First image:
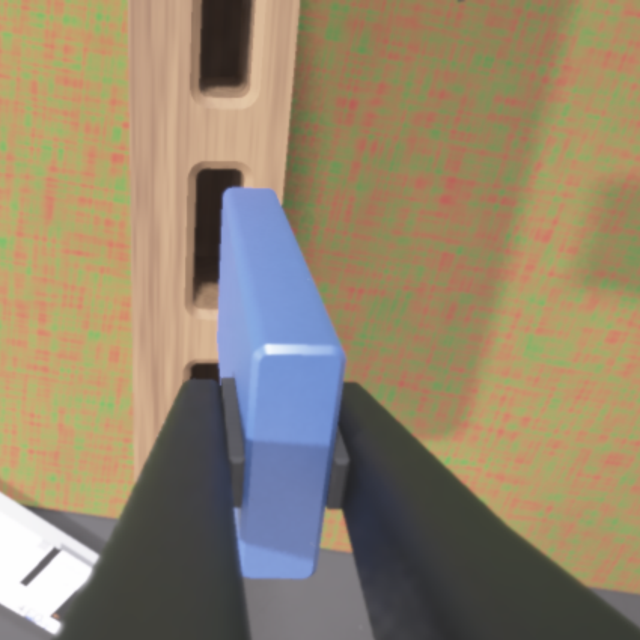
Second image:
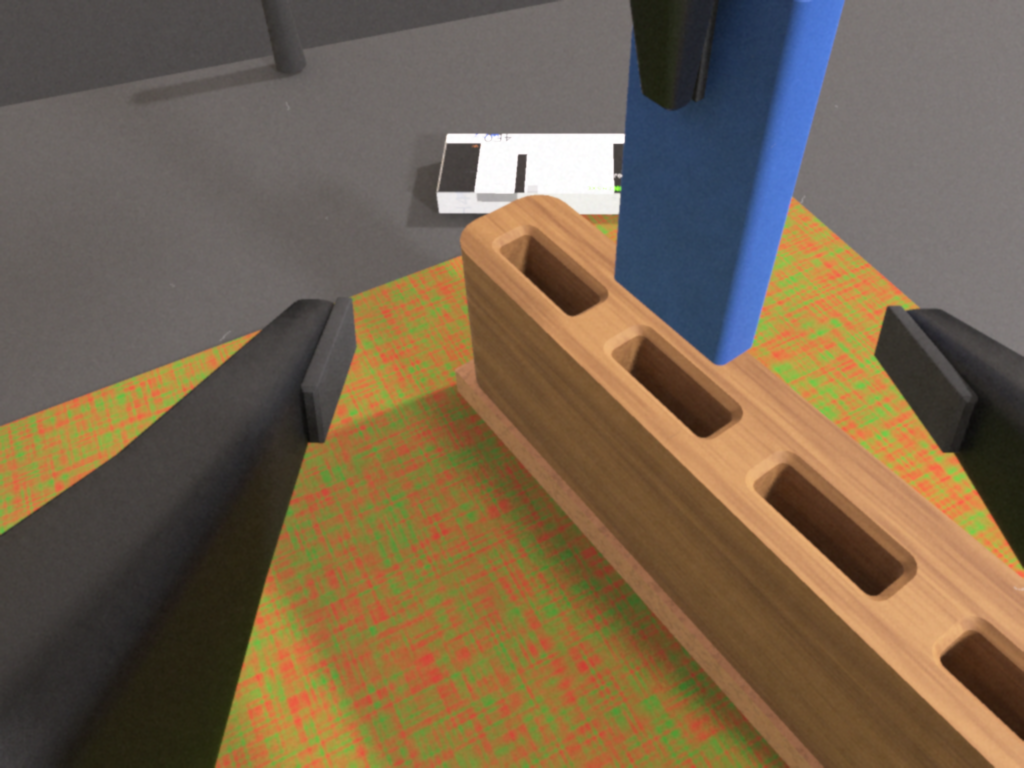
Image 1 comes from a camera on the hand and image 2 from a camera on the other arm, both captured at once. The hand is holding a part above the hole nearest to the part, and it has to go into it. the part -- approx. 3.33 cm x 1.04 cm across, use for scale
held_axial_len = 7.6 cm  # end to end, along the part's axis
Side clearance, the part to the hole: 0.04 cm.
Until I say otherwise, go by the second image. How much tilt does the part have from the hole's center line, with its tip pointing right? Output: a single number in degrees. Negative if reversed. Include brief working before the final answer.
Tip at [680, 311]
50 mm back along its center line: [713, 103]
If it were straight, that would be at [713, 103]
The difference has a component of 0.0 px left
At about 6.12 px/mm, that's 0.0 / 6.12 = 0.0 mm
Its back end leans asin(0.0 / 50) = 0° that way
Final answer: 0
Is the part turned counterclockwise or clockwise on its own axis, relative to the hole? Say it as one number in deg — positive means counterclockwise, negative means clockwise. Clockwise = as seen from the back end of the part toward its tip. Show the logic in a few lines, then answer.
Across its tip, its midline runs from [630, 270] to [734, 356]
Matched to the hole, that would run from [630, 270] to [734, 356]
So it's rolled about 0°
Final answer: 0
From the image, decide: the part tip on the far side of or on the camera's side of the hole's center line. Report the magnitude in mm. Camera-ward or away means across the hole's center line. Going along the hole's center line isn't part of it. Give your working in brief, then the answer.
The second image: tip at [680, 311], hole at [670, 379]
The first image: tip at [245, 271], hole at [217, 244]
Let g be the gap along the axis, d the offset away from the second image's camera, and s the offset to the right in the second image
s ≈ -0.4 mm
In the second image it looks 14.4 mm out along the axis: 0.64 g + 0.77 d = 14.4
In the first image it looks 4.9 mm across the axis (right is positive): -0.86 d - 0.52 s = 4.9
Solving: g = 29.1 mm, d = -5.5 mm
Final answer: camera's side, 5.5 mm
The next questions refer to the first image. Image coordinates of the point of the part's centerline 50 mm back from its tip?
[267, 380]
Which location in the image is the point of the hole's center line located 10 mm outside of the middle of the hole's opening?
[219, 257]
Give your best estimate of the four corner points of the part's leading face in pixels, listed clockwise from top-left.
[226, 190], [273, 191], [261, 343], [220, 342]
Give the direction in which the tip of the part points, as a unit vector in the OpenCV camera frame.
[0.01, -0.52, 0.85]
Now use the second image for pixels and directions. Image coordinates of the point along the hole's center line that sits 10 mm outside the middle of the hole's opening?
[675, 352]
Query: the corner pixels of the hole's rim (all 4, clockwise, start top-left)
[607, 347], [641, 327], [738, 412], [703, 436]
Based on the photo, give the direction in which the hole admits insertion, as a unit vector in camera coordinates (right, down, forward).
[0.04, 0.63, 0.78]
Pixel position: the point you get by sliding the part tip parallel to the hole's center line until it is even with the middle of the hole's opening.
[666, 396]
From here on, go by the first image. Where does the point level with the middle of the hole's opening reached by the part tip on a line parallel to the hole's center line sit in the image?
[236, 231]
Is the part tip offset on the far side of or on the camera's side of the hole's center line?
camera's side
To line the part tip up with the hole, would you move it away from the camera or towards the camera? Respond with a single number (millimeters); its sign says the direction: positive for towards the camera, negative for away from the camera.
-2.3
